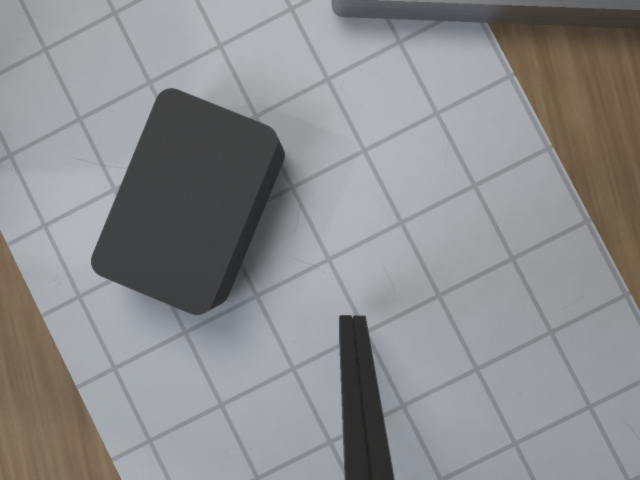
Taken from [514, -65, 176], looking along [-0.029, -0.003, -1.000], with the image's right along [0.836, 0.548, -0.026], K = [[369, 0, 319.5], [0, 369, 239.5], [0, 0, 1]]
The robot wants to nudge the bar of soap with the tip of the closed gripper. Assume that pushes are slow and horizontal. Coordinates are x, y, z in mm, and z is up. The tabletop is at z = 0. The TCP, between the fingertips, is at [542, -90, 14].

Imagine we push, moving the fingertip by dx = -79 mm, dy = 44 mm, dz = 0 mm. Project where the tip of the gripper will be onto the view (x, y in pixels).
[256, 143]

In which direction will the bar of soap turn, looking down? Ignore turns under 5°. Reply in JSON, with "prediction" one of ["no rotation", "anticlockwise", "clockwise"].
{"prediction": "anticlockwise"}

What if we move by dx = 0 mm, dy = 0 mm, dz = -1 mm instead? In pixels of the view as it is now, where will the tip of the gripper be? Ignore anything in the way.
[352, 325]

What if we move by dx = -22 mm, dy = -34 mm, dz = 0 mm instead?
[267, 362]
